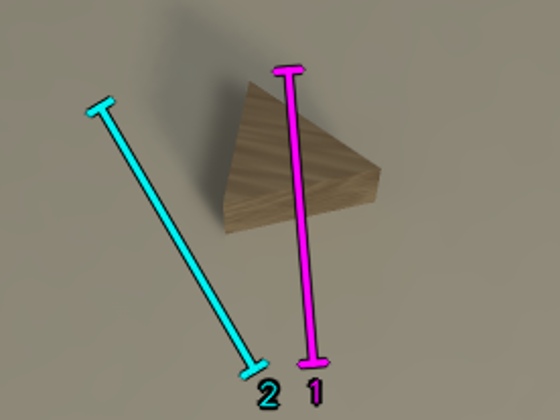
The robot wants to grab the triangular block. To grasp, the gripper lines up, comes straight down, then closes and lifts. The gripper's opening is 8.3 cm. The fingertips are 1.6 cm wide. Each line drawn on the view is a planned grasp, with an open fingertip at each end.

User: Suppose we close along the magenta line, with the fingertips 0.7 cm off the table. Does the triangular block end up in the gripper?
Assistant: Yes.
